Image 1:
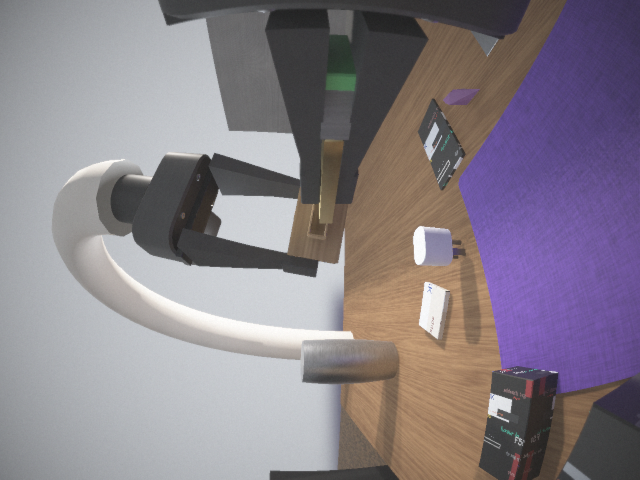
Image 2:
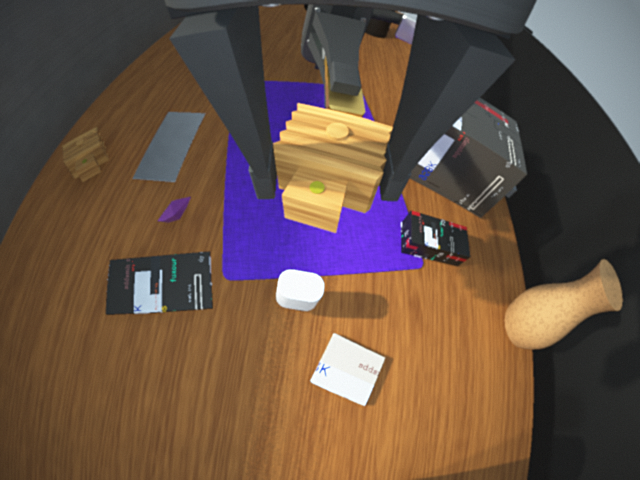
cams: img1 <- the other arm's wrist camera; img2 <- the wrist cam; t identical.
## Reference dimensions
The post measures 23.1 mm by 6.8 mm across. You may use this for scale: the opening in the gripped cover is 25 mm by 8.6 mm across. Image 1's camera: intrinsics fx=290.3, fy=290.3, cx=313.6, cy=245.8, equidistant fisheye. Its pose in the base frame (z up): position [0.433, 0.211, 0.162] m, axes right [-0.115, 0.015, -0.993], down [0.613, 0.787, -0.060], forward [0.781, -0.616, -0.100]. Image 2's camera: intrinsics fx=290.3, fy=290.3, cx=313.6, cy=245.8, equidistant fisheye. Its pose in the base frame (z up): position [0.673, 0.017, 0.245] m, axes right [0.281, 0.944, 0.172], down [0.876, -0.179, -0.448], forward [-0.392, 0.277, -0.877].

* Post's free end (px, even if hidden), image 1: (324, 206)
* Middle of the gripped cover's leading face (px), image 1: (320, 213)
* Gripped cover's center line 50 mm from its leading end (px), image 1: (318, 225)
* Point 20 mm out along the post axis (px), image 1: (323, 222)
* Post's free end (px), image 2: (346, 113)
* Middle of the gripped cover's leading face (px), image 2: (347, 120)
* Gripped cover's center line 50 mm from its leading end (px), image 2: (322, 184)
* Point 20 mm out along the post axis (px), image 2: (348, 137)
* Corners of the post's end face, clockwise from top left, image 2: (331, 109), (362, 114), (360, 118), (329, 112)
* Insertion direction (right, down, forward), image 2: [0.01, -0.93, 0.36]
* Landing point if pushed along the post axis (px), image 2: (347, 111)
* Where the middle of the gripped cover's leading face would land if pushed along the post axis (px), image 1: (321, 206)
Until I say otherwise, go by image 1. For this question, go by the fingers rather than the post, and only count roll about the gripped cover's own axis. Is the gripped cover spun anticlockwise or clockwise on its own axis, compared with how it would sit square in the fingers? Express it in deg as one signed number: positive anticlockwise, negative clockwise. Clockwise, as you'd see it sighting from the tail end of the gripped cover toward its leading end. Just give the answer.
-0.5
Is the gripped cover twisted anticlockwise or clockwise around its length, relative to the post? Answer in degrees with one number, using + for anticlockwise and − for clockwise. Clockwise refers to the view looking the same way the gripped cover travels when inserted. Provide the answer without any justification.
10.8
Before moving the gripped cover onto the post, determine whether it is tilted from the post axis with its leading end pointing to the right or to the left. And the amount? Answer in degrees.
Right, 1.1°
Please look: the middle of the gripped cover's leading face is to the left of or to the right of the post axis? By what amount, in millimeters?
Left, 2.1 mm
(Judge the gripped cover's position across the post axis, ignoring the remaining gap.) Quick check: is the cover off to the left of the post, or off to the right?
It's off to the left.
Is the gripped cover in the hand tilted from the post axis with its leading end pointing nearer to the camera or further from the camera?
Nearer
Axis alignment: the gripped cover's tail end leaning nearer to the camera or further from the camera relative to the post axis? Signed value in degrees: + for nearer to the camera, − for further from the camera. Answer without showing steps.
-18.2
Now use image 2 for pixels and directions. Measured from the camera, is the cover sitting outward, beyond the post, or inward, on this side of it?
Inward
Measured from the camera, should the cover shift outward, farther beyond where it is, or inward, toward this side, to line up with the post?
Outward
